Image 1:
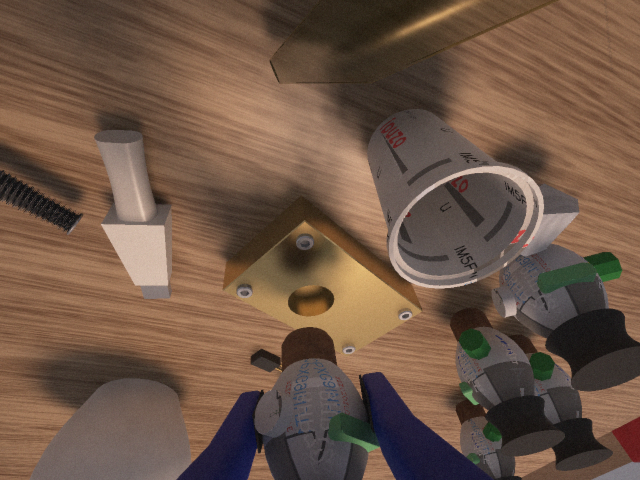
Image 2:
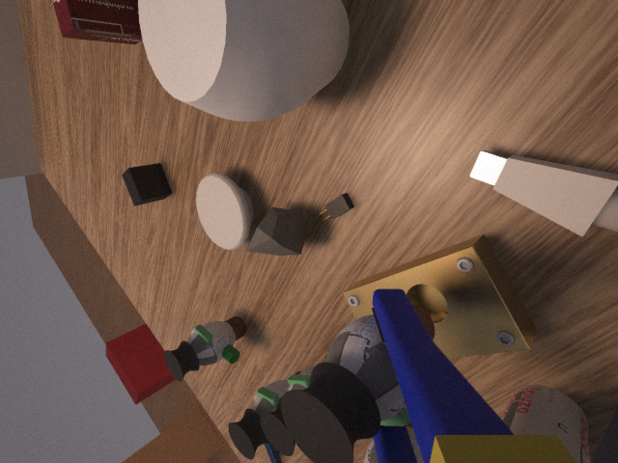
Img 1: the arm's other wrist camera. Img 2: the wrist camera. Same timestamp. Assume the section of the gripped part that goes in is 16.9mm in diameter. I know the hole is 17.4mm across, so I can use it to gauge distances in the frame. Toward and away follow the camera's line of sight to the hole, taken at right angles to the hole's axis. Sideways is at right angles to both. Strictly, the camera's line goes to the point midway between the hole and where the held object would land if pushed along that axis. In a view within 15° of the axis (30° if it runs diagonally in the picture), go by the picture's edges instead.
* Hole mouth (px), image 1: [311, 301]
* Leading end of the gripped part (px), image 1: [307, 341]
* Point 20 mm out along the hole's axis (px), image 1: [316, 347]
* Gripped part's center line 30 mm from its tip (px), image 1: [316, 437]
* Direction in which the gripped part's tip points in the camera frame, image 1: [-0.10, -0.64, 0.76]
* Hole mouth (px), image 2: [426, 303]
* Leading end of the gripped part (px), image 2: [413, 322]
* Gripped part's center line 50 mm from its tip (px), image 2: [332, 411]
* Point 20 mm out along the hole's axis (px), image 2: [404, 327]
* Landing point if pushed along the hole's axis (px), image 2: [433, 300]
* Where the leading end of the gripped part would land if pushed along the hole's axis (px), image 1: [302, 297]
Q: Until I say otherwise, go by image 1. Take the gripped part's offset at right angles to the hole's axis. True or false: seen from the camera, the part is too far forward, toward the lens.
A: True
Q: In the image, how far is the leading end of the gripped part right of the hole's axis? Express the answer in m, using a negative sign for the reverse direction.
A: -0.0030
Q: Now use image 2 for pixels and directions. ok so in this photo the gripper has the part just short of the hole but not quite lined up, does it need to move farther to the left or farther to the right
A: farther to the left
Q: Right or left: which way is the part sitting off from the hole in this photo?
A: right
